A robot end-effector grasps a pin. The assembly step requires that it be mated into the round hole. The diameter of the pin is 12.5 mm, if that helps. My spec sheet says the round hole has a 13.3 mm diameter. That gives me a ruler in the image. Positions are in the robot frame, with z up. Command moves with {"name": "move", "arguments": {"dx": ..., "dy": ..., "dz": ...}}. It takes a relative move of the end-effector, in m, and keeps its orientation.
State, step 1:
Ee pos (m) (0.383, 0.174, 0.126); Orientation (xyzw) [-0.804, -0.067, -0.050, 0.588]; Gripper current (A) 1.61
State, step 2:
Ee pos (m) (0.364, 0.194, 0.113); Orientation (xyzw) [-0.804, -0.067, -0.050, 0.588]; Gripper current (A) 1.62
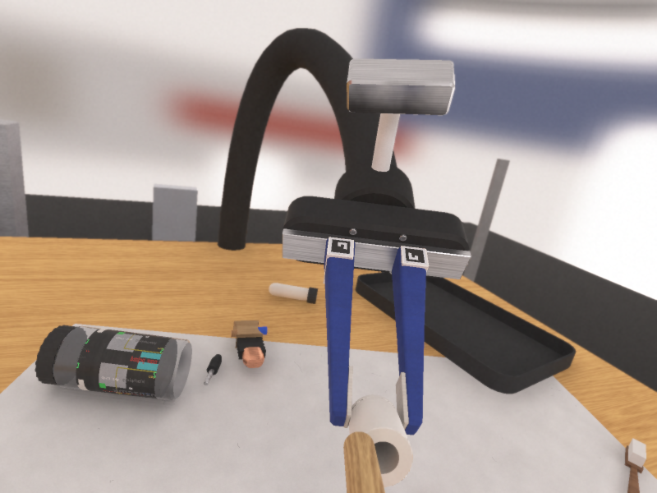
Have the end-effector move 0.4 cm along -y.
{"name": "move", "arguments": {"dx": 0.000, "dy": -0.004, "dz": 0.000}}
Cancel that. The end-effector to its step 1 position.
{"name": "move", "arguments": {"dx": 0.019, "dy": -0.020, "dz": 0.013}}
